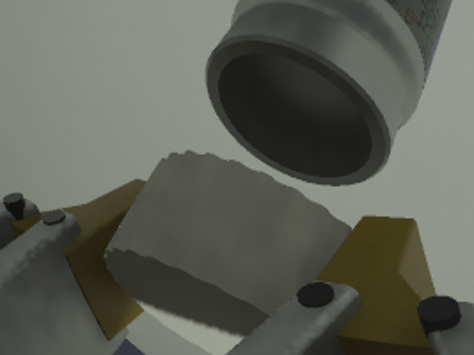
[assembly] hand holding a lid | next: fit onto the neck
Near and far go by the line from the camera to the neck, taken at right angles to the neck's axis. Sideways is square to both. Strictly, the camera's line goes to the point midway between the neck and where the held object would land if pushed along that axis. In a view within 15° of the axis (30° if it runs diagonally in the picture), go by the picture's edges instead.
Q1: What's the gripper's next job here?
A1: Shift the lid 4 mm to the left and 8 mm nearer to the camera. Then guide it straight on.
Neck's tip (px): (291, 121)
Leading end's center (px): (264, 237)
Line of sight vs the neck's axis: 54°
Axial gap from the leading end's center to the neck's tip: 21 mm
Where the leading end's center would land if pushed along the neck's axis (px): (300, 154)
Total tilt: 1°
